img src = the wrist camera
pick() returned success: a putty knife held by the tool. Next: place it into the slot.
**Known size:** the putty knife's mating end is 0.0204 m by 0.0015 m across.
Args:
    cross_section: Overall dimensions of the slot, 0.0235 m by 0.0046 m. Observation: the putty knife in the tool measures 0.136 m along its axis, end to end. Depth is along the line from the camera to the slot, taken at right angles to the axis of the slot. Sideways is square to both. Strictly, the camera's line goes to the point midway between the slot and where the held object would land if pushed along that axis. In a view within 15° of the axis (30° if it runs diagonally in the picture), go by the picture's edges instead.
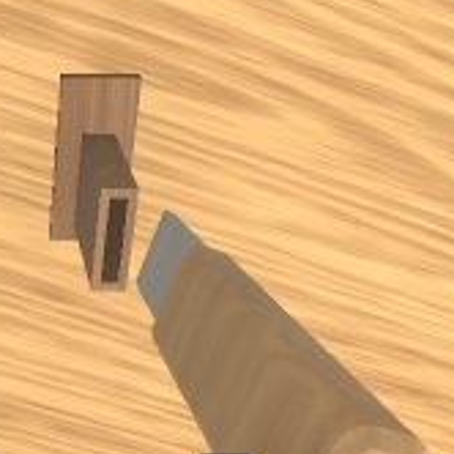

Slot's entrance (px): [114, 241]

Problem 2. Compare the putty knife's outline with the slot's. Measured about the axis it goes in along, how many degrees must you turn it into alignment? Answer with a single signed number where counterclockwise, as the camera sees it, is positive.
+16 degrees

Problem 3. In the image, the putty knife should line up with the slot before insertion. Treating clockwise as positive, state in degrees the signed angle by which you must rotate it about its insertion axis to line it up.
-16°
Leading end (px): [151, 245]
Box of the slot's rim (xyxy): [100, 197, 128, 283]
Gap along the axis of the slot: 1.9 mm

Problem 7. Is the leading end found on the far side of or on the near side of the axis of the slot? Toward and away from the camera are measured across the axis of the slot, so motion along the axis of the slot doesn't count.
Far side

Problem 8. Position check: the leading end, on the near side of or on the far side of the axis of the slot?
Far side
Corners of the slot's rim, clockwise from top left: [109, 197], [128, 198], [118, 283], [100, 283]
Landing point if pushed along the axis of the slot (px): [149, 242]
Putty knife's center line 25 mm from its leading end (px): [169, 271]

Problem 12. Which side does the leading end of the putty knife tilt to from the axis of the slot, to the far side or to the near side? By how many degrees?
11° to the far side

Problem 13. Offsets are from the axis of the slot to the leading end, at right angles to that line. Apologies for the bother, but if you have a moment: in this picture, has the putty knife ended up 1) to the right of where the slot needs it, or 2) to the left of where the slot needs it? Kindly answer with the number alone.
1

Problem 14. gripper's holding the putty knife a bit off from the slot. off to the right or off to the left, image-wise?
to the right
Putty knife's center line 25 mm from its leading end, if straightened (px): [170, 291]
